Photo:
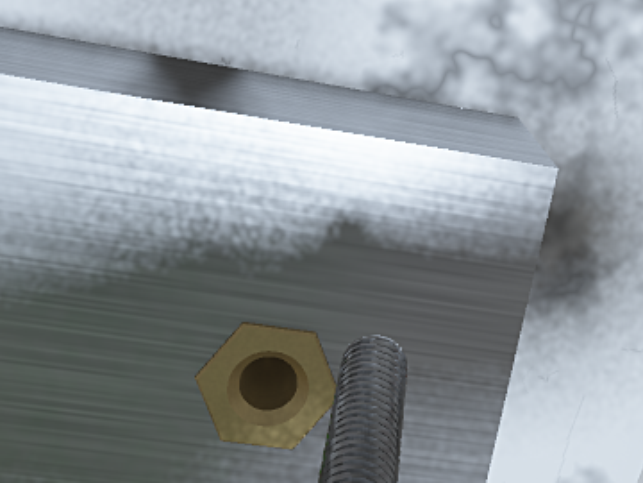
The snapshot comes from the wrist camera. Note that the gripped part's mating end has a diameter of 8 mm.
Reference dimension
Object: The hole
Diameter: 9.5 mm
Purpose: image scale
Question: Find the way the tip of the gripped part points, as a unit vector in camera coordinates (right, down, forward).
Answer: [0.02, -0.30, 0.96]

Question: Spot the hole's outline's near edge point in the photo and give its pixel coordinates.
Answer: (267, 361)

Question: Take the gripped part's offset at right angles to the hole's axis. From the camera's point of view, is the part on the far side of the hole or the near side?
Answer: The near side

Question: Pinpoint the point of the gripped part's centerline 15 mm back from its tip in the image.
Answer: (363, 443)

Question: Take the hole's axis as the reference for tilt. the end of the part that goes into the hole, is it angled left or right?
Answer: right

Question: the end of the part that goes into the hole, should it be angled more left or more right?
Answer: left

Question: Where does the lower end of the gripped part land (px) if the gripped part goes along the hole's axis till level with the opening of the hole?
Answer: (354, 226)

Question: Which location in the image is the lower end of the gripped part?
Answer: (374, 362)

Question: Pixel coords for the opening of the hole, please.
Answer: (268, 388)

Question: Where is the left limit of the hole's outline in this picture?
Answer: (238, 390)

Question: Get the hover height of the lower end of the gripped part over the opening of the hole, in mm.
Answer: 47.5 mm

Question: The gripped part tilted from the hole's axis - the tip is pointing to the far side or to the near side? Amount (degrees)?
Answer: near side, 7°

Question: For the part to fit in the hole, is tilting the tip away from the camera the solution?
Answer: Yes
